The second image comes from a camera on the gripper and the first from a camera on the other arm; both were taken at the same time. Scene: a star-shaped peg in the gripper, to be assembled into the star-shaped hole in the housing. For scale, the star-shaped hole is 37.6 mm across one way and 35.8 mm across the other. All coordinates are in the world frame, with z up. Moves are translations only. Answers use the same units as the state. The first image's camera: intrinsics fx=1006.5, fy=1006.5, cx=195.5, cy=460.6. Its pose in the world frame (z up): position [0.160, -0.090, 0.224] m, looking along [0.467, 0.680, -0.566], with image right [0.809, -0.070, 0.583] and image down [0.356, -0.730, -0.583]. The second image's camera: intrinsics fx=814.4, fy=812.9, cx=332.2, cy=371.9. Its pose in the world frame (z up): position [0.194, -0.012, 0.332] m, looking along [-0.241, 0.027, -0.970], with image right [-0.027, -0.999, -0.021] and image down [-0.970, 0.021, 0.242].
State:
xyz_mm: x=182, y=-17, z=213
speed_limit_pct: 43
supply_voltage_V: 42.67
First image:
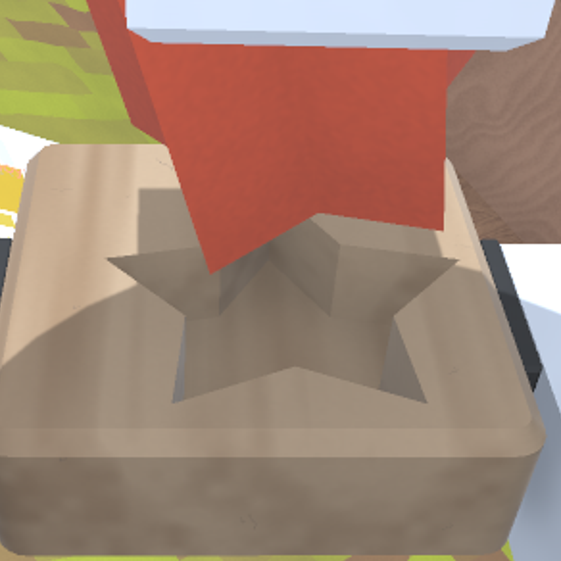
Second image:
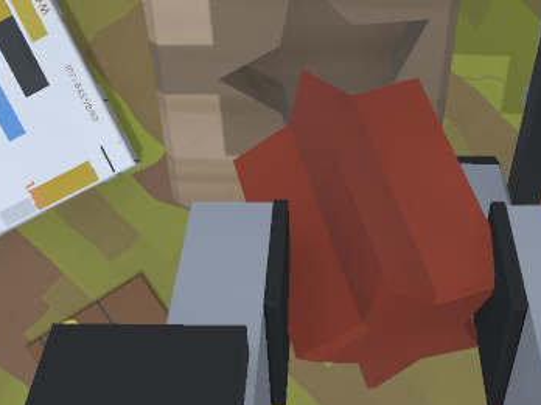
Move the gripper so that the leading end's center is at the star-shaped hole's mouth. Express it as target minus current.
x=9, y=0, z=-14
